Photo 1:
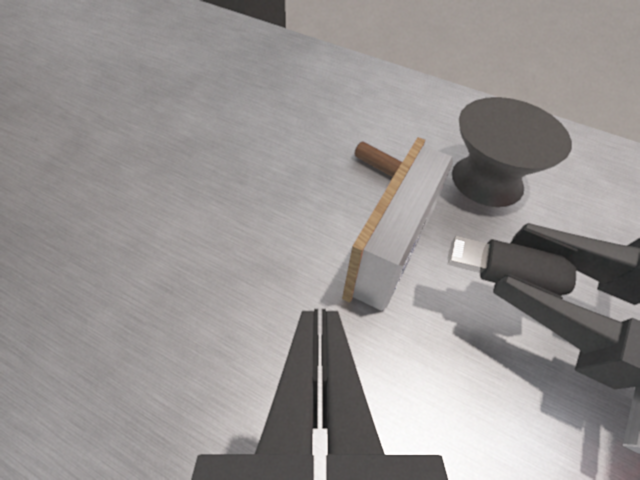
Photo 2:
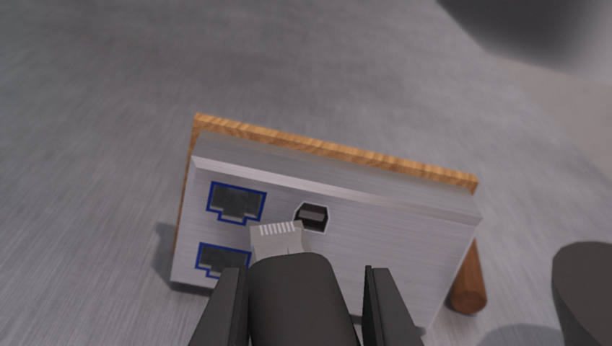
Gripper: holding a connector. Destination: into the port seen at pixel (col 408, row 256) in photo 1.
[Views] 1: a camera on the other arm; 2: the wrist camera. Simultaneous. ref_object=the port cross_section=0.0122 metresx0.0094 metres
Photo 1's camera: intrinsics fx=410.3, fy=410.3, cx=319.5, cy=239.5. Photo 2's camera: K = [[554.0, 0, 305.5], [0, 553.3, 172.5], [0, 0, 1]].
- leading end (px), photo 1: x=451, y=250
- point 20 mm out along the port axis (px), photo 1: x=451, y=275
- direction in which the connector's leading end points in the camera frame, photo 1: [-0.96, -0.25, 0.12]
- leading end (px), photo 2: x=275, y=234
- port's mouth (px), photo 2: x=236, y=201
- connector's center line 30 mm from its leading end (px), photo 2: x=302, y=334
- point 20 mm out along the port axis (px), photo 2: x=226, y=249
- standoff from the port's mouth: 15.6 mm
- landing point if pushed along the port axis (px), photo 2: x=278, y=198
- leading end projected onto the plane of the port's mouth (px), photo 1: x=418, y=236
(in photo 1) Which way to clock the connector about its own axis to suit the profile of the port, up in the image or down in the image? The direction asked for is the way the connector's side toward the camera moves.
up
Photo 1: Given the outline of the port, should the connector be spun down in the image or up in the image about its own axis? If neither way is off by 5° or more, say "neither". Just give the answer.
up
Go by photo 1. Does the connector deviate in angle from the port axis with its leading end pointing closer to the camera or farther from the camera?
closer
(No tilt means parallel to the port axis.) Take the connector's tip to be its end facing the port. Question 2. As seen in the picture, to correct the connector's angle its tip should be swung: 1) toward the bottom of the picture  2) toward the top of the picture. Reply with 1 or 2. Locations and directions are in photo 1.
2
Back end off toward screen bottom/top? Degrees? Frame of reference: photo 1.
Toward screen top, 9.2°
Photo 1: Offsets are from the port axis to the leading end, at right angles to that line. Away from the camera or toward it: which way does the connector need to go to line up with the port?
toward
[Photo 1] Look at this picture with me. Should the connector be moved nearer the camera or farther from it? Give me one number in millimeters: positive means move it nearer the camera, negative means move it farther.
+3.6 mm
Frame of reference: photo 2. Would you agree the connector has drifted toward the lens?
Yes
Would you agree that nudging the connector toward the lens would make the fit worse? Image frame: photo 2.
Yes
